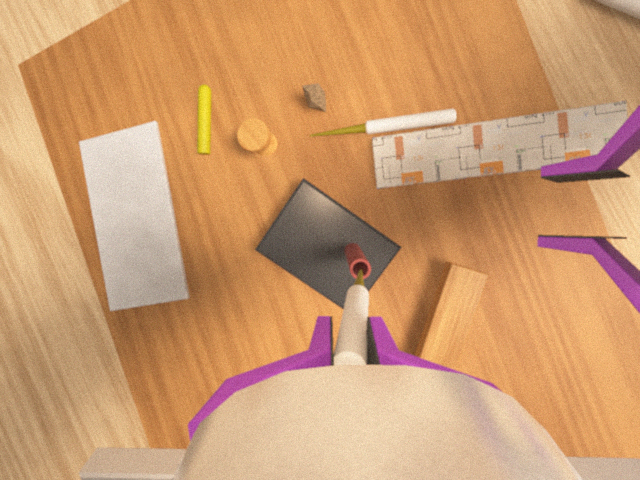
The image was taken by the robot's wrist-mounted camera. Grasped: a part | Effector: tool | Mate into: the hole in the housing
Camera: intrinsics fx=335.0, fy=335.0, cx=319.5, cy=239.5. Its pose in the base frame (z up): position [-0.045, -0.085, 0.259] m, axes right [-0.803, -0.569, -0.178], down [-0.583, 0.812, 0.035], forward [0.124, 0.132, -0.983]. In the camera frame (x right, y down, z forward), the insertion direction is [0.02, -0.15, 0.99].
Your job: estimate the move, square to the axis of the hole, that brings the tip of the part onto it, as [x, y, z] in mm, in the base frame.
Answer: [0.5, -0.5, 0.1]
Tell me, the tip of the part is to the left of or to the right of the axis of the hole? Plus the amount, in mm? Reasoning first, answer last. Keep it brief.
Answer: Leading end at (360, 270), hole at (360, 269)
Gap along the axis ≈ 0.2 mm
Pushed straight in, it lands at (360, 270)
Its miss has a component of 0.3 px to the right
Scale that way ≈ 1.75 px/mm
Offset = 0.3 / 1.75 = 0.2 mm
=> right, 0.2 mm
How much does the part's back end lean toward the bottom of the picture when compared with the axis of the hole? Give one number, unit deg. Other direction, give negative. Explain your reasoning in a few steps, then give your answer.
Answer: Leading end at (360, 270)
50 mm back along its center line: (357, 299)
If it were straight, that would be at (372, 298)
The difference has a component of 1.9 px toward the bottom of the picture
At about 2.26 px/mm, that's 1.9 / 2.26 = 0.8 mm
Its back end leans asin(0.8 / 50) = 1° that way, so its leading end points toward the top of the picture
=> +1
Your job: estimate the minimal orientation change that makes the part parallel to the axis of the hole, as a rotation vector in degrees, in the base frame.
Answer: [5, -6, 1]
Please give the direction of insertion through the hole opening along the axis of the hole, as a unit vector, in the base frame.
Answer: [0.19, 0.00, -0.98]
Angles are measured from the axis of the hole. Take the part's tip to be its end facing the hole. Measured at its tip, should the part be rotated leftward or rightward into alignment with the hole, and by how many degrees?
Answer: Leftward, 8°
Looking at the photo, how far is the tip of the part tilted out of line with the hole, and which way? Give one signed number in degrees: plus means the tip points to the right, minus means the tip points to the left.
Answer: 8°
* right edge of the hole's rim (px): (368, 269)
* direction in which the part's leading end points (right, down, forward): [0.15, -0.16, 0.98]
